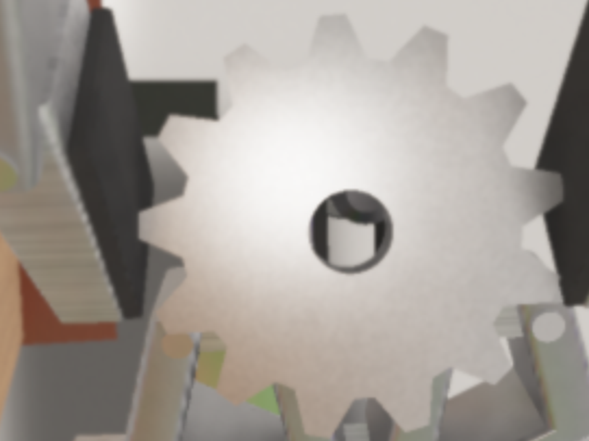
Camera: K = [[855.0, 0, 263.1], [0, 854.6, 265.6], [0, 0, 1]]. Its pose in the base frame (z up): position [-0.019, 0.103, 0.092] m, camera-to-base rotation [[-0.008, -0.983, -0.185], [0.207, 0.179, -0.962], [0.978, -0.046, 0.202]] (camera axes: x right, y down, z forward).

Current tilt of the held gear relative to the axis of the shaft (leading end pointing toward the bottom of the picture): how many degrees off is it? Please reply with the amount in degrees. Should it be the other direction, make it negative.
2

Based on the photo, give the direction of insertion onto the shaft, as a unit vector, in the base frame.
[-0.04, -0.97, 0.24]

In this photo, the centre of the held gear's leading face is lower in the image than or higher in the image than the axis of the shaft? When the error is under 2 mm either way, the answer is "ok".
lower
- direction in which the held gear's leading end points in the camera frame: [0.03, -0.11, 0.99]
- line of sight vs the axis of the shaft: 6 degrees

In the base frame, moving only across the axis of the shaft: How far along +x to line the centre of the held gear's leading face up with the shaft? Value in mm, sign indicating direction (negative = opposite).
3.5
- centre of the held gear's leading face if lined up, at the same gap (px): (370, 195)
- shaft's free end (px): (366, 192)

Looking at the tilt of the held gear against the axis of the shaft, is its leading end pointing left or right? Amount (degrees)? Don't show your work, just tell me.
0 degrees

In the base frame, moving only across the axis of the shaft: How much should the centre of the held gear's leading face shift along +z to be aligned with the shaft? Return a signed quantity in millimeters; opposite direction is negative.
2.6
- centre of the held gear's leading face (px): (345, 227)

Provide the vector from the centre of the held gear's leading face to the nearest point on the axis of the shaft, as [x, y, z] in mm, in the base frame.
[3.5, 0.5, 2.6]
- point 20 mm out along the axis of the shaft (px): (385, 204)
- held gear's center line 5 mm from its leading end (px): (348, 230)
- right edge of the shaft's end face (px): (386, 192)
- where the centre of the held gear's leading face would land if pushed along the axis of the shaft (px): (343, 223)

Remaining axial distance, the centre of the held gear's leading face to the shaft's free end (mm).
Unclear when looking along the axis: roughly 3 to 14 mm. A side view would help.
